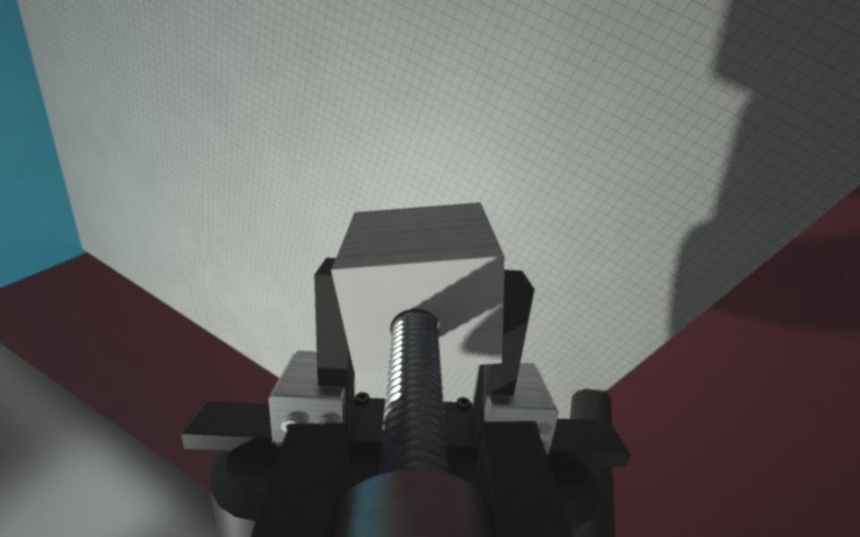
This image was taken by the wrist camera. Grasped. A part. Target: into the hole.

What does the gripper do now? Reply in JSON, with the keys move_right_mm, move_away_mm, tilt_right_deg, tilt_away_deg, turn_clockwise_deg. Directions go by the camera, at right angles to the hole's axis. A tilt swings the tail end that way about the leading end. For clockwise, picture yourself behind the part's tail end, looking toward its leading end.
{"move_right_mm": 0.1, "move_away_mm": -0.1, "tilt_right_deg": 0, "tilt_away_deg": 0, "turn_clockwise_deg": 0}
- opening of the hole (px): (415, 329)
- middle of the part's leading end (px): (415, 330)
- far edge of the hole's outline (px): (415, 348)
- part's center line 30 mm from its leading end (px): (414, 461)
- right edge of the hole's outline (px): (440, 329)
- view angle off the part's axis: 38°
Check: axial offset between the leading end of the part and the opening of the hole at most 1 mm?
yes
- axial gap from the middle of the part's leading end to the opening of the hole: 0.2 mm
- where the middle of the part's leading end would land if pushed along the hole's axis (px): (415, 329)
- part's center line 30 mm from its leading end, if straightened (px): (414, 461)
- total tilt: 0°
